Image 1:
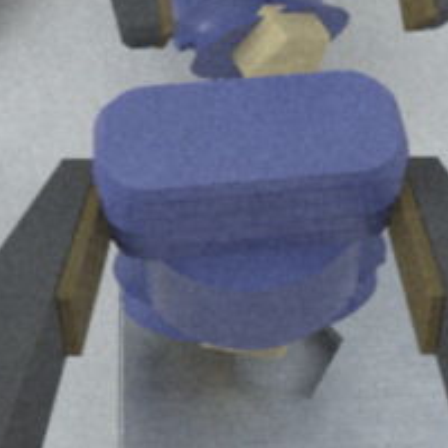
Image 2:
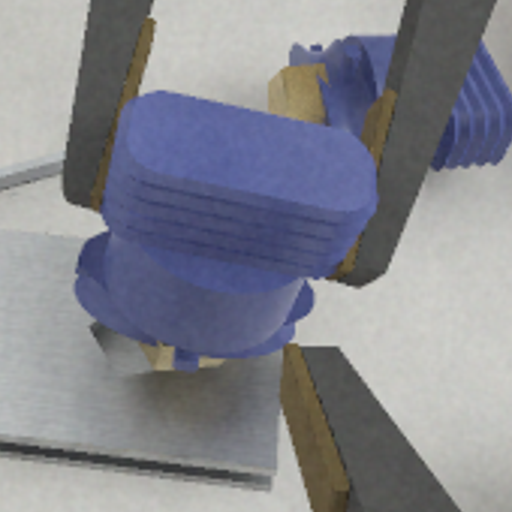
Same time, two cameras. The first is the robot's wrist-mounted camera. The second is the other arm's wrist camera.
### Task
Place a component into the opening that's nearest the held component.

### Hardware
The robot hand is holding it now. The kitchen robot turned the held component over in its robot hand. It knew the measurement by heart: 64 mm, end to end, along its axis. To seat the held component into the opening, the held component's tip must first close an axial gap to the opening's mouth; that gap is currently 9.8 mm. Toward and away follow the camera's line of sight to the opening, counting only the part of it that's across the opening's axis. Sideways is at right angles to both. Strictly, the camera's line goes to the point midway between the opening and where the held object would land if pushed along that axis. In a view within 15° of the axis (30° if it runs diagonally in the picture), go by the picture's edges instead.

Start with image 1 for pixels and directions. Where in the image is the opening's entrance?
(283, 340)

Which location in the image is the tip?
(250, 306)

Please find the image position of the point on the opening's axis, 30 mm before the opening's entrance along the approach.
(315, 279)

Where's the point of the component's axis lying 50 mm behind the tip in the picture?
(250, 178)

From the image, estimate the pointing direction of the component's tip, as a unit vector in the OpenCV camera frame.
[0.00, 0.61, 0.80]

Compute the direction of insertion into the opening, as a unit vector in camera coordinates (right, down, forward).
[-0.18, 0.60, 0.78]

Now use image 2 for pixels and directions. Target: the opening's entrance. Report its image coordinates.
(142, 333)

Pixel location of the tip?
(177, 328)

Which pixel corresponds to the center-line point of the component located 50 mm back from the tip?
(231, 199)

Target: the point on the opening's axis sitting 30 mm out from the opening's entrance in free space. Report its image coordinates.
(142, 262)

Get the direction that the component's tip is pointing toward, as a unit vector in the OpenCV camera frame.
[-0.16, 0.51, 0.85]

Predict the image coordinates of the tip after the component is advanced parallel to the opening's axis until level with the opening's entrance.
(175, 349)

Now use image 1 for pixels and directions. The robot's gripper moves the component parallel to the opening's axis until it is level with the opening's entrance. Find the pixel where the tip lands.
(243, 325)

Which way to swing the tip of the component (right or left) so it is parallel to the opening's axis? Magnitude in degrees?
left, 9°

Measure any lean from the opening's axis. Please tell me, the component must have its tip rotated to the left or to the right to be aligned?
To the left.

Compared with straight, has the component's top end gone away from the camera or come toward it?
Toward

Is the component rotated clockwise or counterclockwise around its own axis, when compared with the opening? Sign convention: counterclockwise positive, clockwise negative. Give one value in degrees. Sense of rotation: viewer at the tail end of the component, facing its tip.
1
